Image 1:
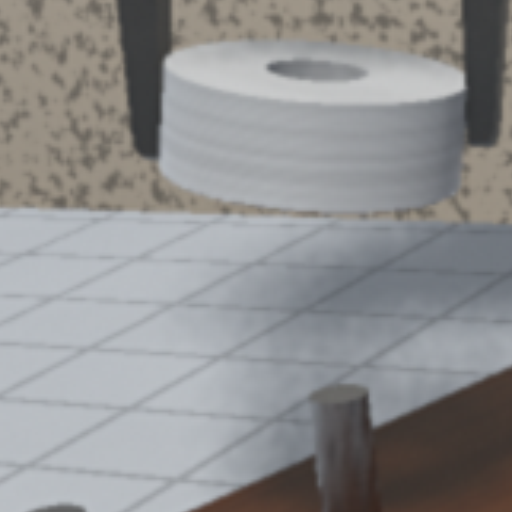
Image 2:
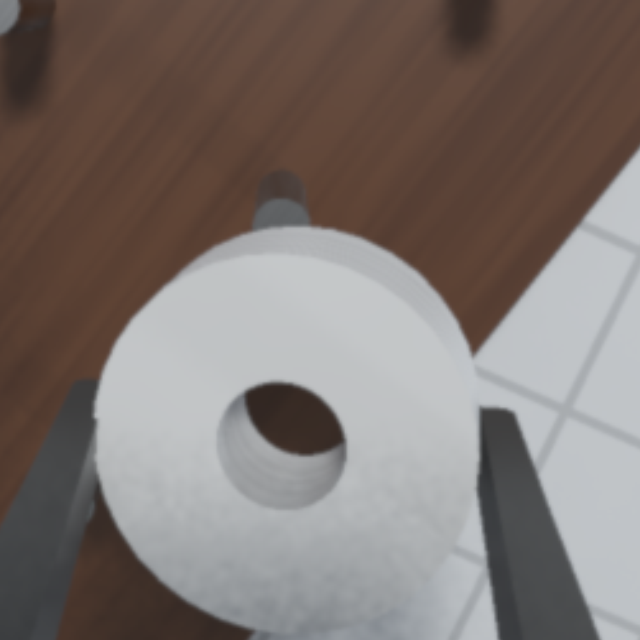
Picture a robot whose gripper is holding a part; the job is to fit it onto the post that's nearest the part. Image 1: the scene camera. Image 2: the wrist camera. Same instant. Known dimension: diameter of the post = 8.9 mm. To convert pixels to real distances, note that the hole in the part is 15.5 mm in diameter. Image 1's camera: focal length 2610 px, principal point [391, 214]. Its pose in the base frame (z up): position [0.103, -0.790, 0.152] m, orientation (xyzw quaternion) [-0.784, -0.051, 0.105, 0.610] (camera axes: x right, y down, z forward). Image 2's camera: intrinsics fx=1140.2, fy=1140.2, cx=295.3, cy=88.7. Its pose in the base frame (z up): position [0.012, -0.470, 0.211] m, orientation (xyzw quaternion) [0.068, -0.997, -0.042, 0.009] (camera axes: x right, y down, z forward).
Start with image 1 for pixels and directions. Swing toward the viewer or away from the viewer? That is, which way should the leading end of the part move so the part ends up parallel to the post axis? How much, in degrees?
toward, 2 degrees

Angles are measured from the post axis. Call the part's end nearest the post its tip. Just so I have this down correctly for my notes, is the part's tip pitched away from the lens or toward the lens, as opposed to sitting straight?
Away

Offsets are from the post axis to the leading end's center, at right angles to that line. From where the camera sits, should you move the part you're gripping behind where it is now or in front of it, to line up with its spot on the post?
In front

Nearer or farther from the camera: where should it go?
nearer

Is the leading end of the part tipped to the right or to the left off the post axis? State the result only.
left

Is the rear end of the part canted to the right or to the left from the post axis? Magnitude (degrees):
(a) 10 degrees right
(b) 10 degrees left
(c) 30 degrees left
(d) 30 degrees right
a
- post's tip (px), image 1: [338, 393]
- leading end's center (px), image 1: [310, 175]
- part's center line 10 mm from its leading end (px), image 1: [314, 110]
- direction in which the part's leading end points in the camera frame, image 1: [-0.07, 0.97, 0.25]
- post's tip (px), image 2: [281, 227]
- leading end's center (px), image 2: [302, 398]
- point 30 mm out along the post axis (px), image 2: [281, 274]
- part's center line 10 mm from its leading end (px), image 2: [289, 426]
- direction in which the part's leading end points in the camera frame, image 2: [0.16, -0.08, 0.98]
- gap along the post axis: 2.94 cm
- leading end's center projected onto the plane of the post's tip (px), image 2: [298, 331]
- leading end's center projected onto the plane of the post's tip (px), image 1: [331, 361]

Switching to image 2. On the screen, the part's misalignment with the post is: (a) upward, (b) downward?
(b) downward

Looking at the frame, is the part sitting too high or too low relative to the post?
Too low

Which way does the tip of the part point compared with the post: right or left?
Right

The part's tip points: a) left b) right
b
